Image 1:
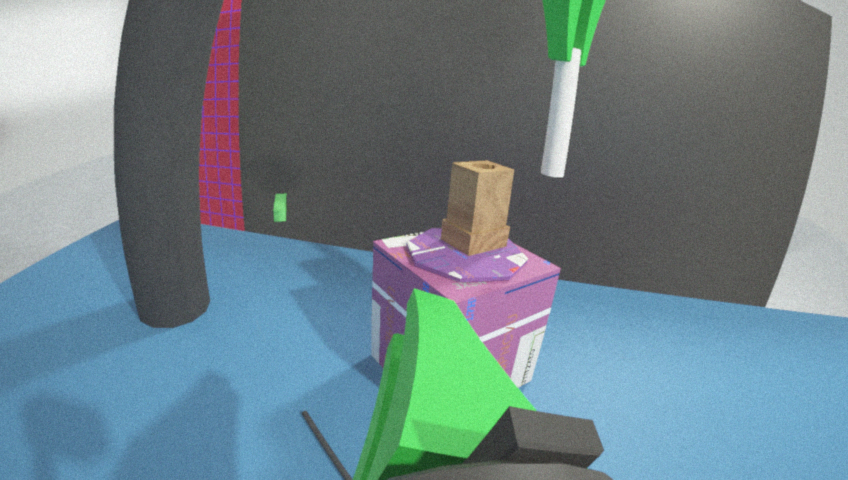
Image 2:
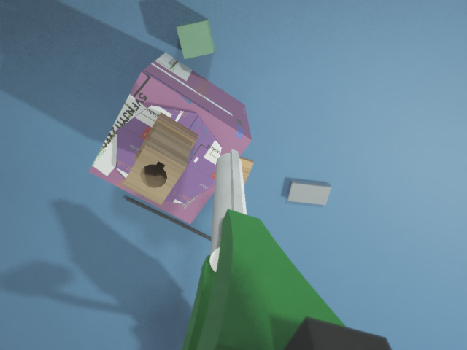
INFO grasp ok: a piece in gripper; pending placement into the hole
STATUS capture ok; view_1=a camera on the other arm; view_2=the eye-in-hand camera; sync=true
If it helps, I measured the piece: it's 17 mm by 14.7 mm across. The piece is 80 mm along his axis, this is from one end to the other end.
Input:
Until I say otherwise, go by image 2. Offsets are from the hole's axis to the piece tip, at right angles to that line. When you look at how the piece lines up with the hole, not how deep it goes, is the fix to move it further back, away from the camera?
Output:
Yes
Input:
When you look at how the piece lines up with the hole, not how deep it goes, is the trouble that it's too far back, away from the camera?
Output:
No
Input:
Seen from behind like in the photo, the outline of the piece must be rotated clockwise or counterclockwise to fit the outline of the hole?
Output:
clockwise
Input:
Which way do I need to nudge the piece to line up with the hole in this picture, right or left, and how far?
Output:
Left, 40.6 mm
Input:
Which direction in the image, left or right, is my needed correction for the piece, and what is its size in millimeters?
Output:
Left, 40.6 mm
